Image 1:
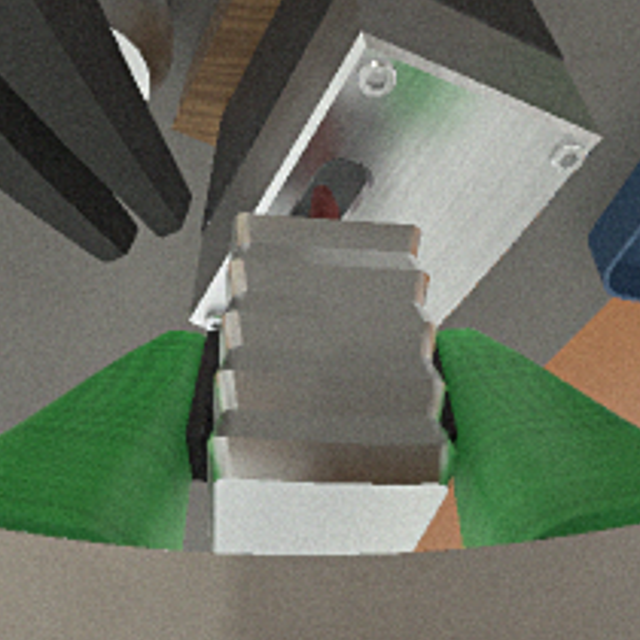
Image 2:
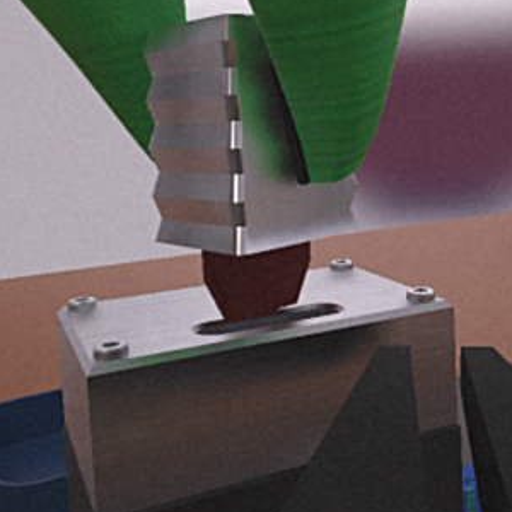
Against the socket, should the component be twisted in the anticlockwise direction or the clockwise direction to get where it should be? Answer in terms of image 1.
clockwise
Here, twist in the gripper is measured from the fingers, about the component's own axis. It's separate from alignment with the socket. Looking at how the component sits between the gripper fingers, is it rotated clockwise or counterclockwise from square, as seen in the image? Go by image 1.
Clockwise
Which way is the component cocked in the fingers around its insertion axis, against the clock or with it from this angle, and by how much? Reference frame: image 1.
With the clock, 7°
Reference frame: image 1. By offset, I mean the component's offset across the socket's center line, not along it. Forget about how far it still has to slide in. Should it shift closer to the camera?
No
